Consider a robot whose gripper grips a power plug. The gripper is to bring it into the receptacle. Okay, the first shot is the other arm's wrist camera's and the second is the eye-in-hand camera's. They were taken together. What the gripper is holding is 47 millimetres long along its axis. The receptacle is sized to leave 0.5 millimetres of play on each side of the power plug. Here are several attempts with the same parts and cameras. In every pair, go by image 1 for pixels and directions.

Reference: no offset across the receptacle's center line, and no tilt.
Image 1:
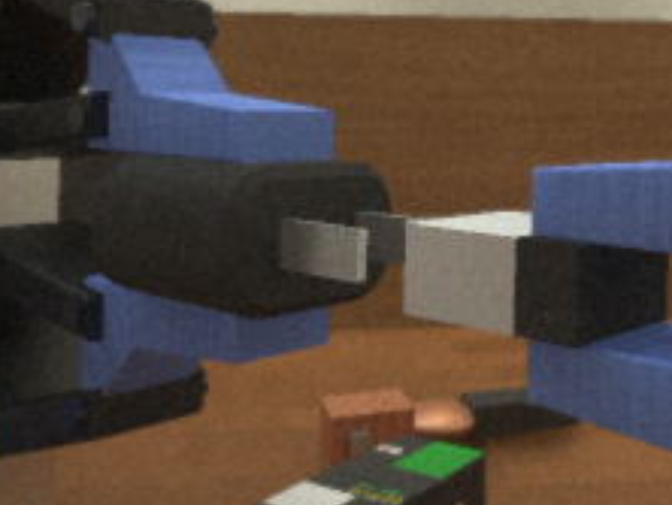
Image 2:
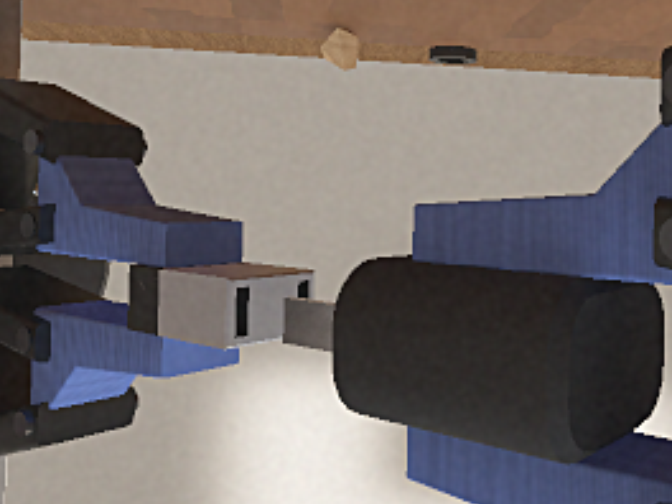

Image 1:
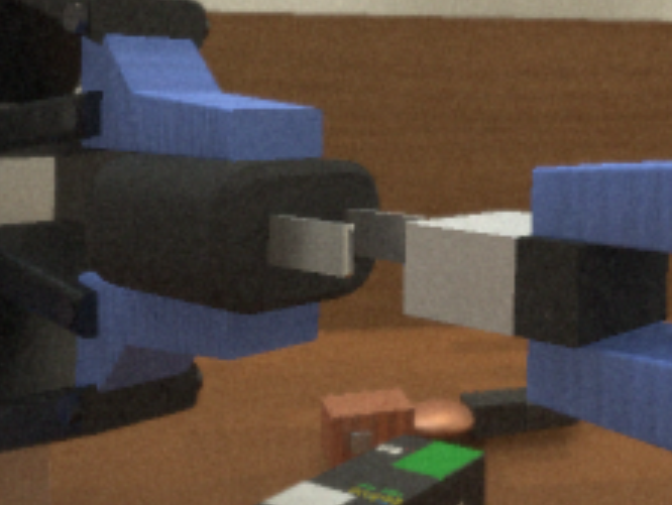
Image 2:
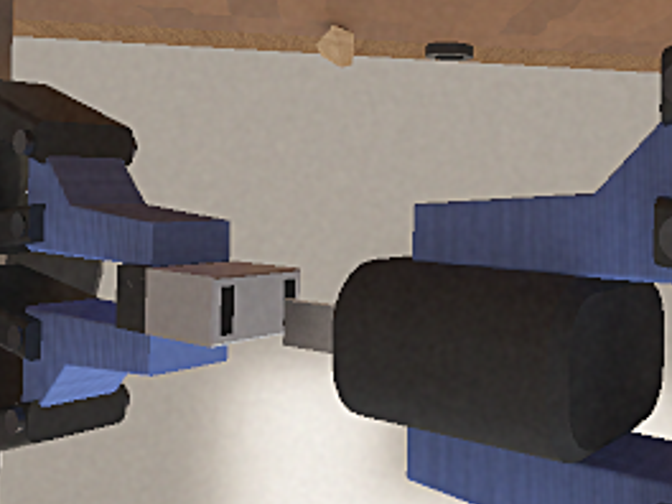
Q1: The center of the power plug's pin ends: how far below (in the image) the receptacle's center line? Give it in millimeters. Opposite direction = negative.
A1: 0
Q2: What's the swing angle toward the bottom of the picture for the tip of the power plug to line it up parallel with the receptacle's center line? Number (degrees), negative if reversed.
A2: 0
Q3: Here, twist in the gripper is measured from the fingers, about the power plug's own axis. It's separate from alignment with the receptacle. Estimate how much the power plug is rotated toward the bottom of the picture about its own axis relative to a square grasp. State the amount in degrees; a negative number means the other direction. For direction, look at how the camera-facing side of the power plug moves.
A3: 0
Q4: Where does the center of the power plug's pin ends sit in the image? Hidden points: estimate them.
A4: (388, 245)
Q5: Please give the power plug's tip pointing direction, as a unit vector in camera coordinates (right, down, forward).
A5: [0.80, 0.02, -0.59]
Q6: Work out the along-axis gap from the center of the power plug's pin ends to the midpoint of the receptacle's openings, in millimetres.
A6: 12 mm
